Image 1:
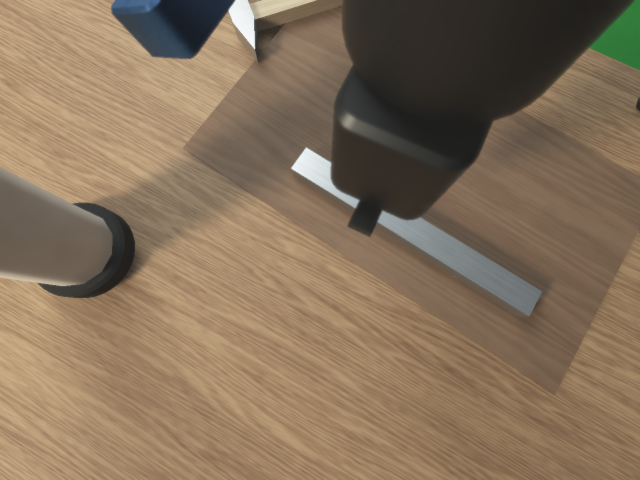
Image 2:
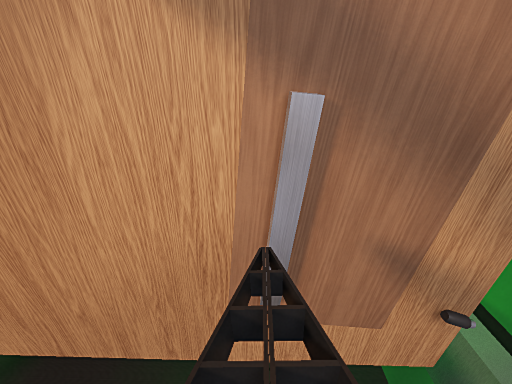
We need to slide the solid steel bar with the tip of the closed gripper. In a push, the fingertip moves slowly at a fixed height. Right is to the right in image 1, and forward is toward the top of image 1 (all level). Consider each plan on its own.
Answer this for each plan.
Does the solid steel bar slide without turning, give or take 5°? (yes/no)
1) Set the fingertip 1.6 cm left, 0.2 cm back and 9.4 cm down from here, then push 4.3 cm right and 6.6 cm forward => no
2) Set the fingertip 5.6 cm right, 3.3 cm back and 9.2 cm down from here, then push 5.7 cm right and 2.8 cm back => yes
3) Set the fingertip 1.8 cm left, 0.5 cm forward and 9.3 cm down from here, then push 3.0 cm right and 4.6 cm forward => no
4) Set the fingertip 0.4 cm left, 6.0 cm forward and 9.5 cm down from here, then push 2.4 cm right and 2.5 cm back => yes
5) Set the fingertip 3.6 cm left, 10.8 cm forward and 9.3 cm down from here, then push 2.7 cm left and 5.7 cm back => no
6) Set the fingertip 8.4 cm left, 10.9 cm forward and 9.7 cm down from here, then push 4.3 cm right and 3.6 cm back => yes
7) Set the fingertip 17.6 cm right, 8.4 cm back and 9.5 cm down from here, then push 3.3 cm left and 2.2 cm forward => yes
